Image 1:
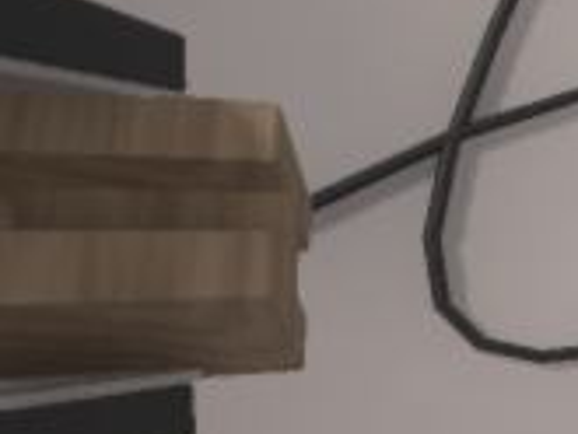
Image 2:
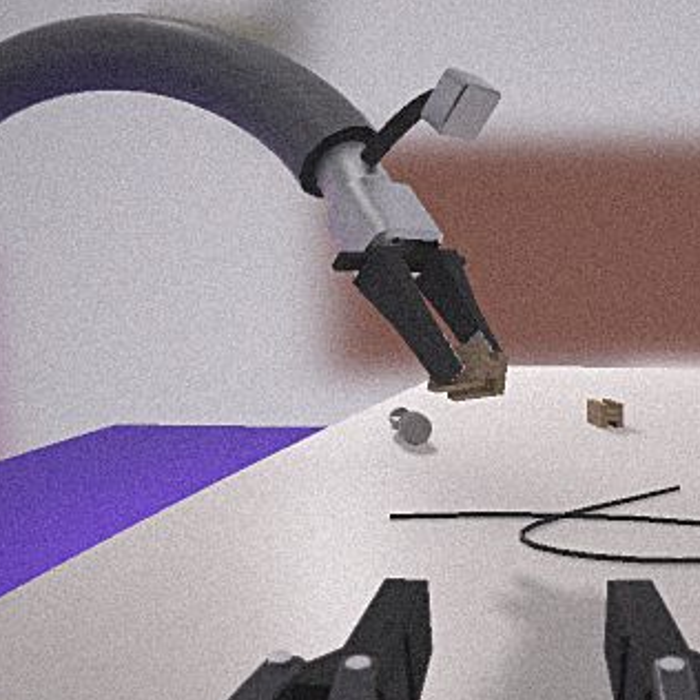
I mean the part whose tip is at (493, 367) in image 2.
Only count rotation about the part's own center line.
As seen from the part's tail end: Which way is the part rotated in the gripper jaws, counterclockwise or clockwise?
Counterclockwise

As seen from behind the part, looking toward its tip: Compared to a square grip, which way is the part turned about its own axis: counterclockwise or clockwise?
Counterclockwise

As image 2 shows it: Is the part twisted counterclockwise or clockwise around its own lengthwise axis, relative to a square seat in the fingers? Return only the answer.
Clockwise
